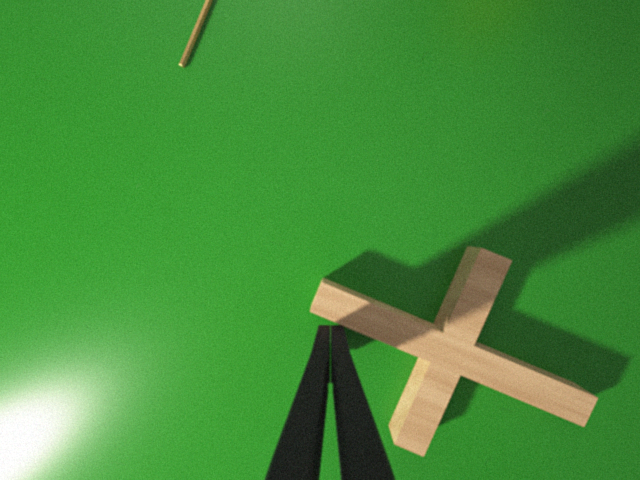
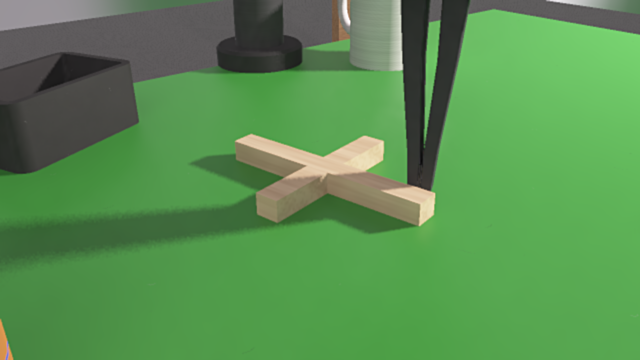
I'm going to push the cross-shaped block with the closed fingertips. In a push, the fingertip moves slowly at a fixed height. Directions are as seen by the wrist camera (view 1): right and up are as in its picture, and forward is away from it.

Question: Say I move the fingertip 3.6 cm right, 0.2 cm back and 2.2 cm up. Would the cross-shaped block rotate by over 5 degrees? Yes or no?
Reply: Yes
